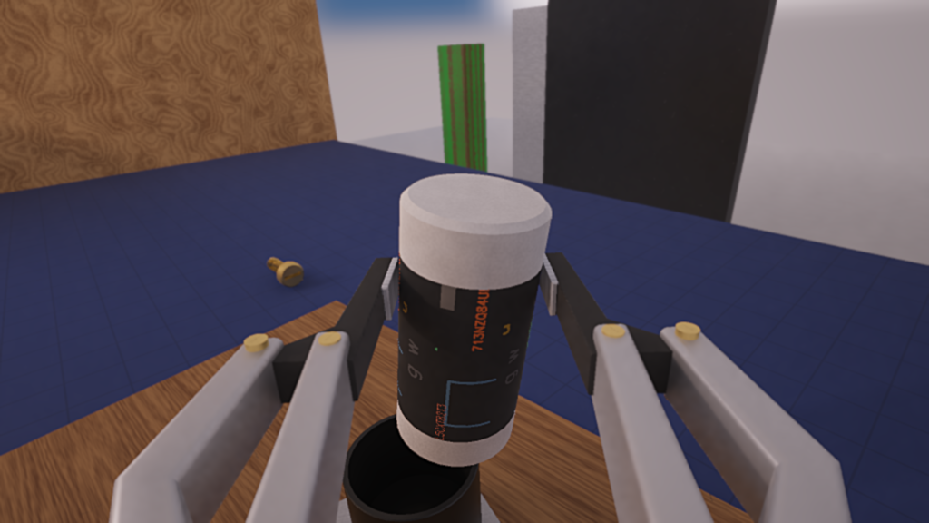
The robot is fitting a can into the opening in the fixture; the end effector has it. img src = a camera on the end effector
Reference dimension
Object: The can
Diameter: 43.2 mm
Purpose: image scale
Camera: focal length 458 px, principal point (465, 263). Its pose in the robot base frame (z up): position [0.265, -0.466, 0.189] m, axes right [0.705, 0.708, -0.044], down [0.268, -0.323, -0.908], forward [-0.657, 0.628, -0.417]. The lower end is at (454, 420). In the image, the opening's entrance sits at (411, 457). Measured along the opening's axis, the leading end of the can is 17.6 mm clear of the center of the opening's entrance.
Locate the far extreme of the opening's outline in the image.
(409, 414)

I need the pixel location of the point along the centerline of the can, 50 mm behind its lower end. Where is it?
(465, 310)

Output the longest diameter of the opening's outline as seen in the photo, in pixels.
127 px

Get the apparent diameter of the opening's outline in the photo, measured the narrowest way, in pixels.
98 px

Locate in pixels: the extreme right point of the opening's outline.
(472, 448)

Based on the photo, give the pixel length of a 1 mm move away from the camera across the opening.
2.0

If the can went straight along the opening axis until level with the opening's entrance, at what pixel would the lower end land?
(457, 454)

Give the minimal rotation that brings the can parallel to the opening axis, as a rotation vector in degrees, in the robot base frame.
[2, -8, 0]

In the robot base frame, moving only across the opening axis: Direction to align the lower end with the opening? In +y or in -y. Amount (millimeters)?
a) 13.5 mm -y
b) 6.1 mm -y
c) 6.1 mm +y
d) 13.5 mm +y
a

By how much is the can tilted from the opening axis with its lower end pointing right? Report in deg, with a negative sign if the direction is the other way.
-7

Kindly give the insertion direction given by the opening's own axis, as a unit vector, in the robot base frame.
[0.00, 0.00, -1.00]

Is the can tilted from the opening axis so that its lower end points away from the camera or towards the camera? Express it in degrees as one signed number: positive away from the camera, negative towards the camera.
5

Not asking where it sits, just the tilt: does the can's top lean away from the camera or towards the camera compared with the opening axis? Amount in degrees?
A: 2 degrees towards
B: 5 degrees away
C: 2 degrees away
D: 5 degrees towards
D

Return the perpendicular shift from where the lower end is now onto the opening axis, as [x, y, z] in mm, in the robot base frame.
[-12.1, -13.5, 0.0]
